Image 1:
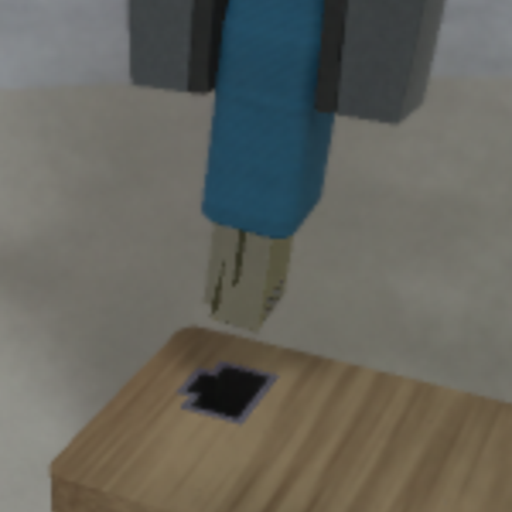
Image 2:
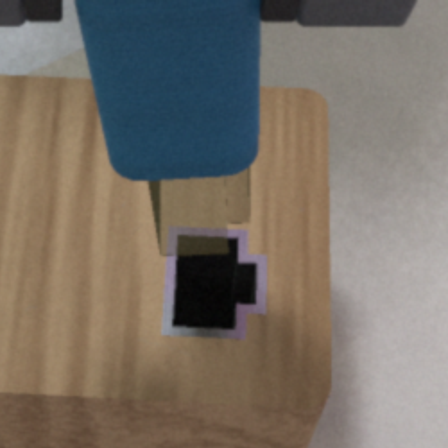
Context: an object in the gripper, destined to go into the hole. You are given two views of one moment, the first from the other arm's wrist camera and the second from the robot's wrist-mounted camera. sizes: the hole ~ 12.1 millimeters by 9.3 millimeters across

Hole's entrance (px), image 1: (230, 391)
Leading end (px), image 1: (247, 307)
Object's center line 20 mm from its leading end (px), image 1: (267, 171)
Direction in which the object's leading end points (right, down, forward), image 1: [-0.08, 0.83, 0.55]
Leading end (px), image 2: (193, 206)
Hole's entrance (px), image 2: (206, 281)
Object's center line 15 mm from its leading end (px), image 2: (183, 99)
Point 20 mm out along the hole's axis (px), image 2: (215, 168)
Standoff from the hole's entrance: 13.9 mm
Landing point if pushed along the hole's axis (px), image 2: (189, 280)
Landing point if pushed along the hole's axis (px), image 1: (243, 395)
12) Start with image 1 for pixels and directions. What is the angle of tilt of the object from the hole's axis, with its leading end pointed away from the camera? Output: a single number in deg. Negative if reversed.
2
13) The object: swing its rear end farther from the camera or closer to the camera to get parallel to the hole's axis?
Farther
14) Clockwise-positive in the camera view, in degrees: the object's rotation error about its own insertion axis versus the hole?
-3°
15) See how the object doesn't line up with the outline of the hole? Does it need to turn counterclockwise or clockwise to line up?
clockwise
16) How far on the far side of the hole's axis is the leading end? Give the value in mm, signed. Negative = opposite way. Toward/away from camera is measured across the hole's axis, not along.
-0.7
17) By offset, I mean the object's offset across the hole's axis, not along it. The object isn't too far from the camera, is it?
No, it isn't.
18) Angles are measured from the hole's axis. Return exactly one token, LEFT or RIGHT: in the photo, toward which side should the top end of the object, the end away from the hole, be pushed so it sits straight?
LEFT
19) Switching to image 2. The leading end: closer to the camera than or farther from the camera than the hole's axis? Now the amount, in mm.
0.0 mm
